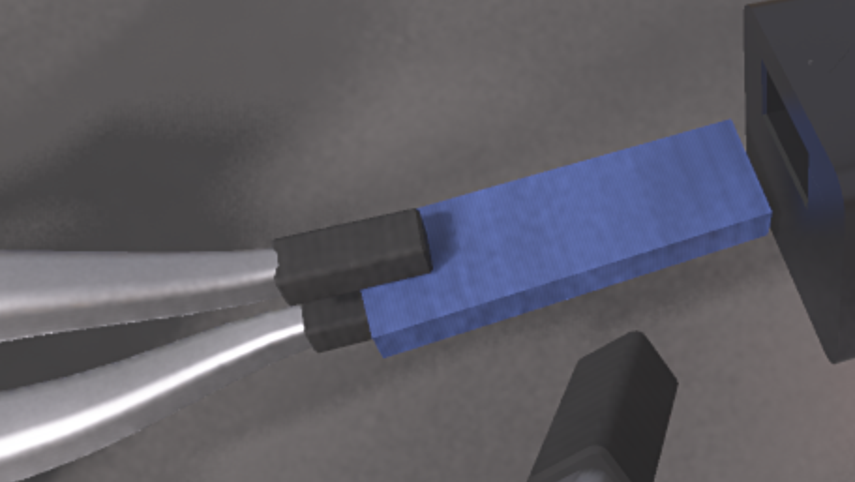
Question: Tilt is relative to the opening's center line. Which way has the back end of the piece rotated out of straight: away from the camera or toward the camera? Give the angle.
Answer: Toward the camera, 2°

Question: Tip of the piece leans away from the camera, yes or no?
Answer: Yes

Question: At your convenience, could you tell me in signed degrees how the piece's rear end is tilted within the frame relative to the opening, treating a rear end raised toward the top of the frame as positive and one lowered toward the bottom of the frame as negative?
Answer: -4°

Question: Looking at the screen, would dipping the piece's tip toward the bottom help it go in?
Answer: Yes

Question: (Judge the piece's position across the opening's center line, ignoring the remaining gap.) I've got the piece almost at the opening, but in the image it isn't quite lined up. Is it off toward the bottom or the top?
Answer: bottom

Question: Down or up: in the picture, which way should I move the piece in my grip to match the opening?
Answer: up

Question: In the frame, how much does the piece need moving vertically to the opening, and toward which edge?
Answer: 5.8 mm, toward the top edge

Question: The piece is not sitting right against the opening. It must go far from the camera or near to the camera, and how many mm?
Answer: Near to the camera, by 18.1 mm.

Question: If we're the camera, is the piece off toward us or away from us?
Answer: away from us

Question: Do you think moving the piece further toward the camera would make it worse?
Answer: No
